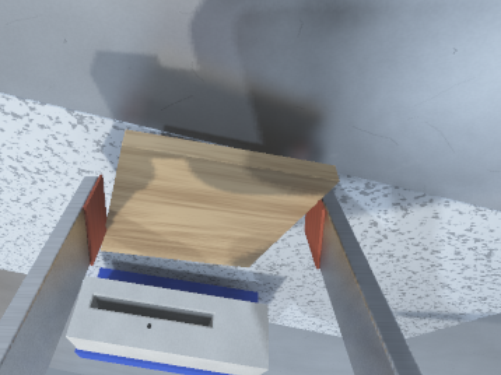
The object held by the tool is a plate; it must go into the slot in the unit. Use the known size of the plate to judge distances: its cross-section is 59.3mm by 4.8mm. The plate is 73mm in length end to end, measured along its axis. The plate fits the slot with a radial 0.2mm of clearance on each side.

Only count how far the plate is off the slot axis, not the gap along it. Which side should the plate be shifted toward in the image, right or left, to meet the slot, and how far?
Left, 10 mm

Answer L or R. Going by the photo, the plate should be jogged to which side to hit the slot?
L

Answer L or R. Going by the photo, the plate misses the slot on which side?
R

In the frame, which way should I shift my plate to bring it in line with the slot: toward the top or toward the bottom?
bottom

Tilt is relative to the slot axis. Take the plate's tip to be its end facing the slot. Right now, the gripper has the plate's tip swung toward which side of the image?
Left

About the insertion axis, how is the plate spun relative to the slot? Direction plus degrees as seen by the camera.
CCW 5.4°

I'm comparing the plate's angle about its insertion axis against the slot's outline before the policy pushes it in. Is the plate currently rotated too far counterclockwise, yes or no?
Yes.
